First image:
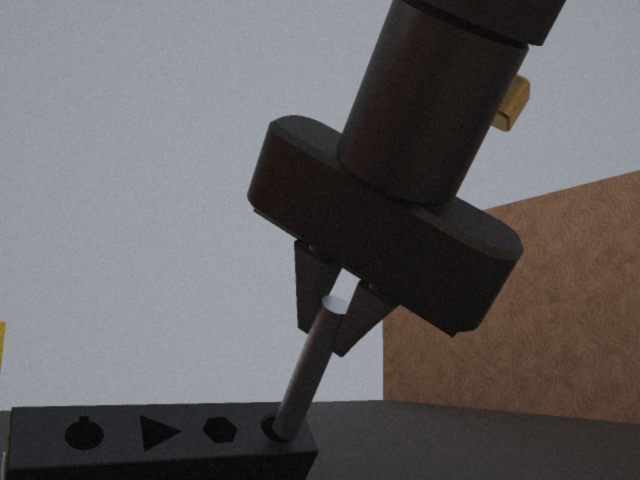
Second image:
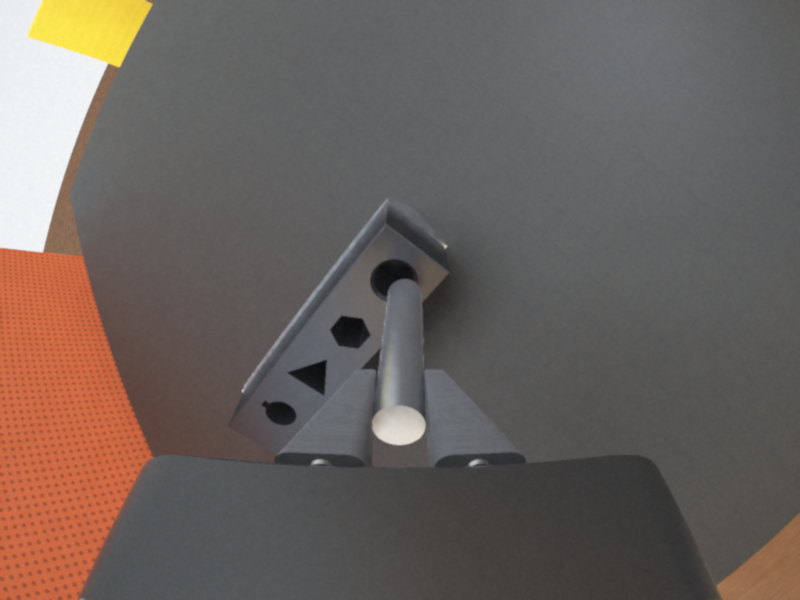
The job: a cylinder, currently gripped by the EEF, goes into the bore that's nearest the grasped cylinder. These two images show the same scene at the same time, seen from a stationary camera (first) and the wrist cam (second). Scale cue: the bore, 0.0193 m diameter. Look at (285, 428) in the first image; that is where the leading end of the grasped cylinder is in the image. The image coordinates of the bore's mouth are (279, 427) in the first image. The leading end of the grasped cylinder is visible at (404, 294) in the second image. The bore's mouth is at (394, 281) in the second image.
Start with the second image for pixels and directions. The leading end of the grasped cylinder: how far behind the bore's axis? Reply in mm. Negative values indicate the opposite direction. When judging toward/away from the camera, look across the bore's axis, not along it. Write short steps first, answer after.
The second image: tip at (404, 294), bore at (394, 281)
The first image: tip at (285, 428), bore at (279, 427)
Let g be the gap along the axis, d the offset away from the second image's camera, and s the offset to the right in the second image
s ≈ 5.1 mm
In the second image it looks 5.7 mm out along the axis: 0.42 g + 0.91 d - 0.03 s = 5.7
In the first image it looks 0.8 mm out along the axis: 0.71 g - 0.67 d - 0.22 s = 0.8
Solving: g = 6.1 mm, d = 3.6 mm
Answer: 3.6
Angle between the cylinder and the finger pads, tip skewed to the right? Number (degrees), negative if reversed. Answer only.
2
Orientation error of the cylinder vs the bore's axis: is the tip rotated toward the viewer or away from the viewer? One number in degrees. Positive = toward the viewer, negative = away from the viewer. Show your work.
If it were straight, the cylinder would be seen about 26° from end-on
It's seen about 25° from end-on
Its rear end leans 26 - 25 = 1° toward the viewer, so its tip points away from the viewer
Answer: -1
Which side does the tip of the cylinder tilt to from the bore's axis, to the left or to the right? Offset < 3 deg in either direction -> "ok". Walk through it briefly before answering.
Tip at (404, 294)
50 mm back along its center line: (402, 354)
If it were straight, that would be at (405, 356)
The difference has a component of 3.4 px to the left
At about 2.8 px/mm, that's 3.4 / 2.8 = 1.2 mm
Its rear end leans asin(1.2 / 50) = 1° that way, so its tip points to the right
Answer: ok
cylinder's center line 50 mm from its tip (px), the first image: (312, 361)
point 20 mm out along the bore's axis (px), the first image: (289, 403)
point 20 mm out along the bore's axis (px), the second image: (393, 301)
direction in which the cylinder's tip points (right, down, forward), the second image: [0.03, -0.44, 0.90]
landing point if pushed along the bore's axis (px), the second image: (404, 288)
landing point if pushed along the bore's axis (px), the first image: (282, 436)
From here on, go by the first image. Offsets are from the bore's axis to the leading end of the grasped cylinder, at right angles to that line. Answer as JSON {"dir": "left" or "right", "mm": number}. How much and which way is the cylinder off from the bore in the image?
{"dir": "right", "mm": 3.7}
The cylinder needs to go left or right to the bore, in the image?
Left
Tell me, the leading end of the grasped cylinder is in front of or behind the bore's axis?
in front
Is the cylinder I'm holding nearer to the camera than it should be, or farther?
It's nearer than it should be.
